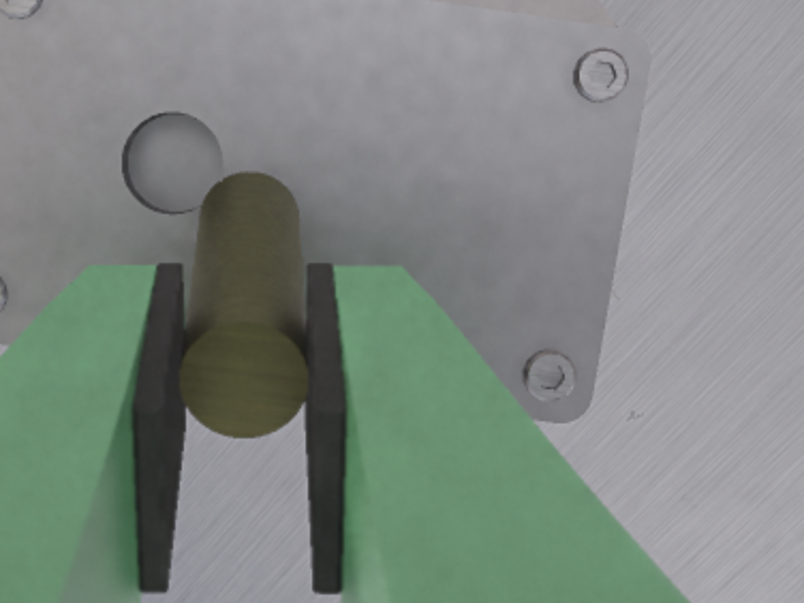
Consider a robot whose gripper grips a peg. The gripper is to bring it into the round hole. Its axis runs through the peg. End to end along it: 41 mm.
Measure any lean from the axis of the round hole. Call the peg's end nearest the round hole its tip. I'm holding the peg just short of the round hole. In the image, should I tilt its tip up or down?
Down
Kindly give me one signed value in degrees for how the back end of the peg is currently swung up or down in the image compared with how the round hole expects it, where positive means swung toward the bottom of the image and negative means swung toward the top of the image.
+17°
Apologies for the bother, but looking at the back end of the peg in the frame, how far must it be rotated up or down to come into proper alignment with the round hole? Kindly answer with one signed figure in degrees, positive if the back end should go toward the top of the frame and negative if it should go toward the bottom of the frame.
+17°
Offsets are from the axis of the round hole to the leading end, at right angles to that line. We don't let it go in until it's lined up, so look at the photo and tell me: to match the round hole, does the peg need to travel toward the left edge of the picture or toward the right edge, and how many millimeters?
Toward the left edge, 8.8 mm
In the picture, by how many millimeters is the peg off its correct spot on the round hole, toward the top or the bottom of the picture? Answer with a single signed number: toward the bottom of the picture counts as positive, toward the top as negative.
+6.2 mm
